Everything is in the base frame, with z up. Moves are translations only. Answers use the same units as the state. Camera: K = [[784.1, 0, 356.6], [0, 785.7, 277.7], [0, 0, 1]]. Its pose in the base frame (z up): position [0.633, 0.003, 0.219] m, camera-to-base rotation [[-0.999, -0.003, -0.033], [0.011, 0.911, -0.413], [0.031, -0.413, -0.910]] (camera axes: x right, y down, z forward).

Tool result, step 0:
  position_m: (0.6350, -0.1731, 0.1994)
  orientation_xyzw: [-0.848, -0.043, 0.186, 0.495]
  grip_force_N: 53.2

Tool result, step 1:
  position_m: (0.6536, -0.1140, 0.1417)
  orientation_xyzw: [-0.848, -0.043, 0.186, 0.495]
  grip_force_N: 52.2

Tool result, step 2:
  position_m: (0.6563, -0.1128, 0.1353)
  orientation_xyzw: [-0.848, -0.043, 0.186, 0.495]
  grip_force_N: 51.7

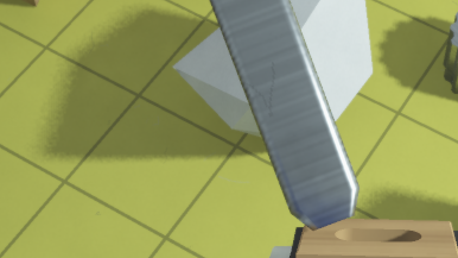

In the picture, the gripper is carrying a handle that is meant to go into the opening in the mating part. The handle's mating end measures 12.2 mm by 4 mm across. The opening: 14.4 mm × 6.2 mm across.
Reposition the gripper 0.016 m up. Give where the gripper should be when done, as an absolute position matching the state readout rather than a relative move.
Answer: (0.6563, -0.1128, 0.1513)
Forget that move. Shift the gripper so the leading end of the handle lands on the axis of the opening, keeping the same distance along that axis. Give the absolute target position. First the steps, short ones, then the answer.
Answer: Now at (0.6563, -0.1128, 0.1353)
Move by (-0.0074, 0.0001, 0.0001)
x: 0.6563 - 0.0074 = 0.6489
y: -0.1128 + 0.0001 = -0.1127
z: 0.1353 + 0.0001 = 0.1354
=> (0.6489, -0.1127, 0.1354)
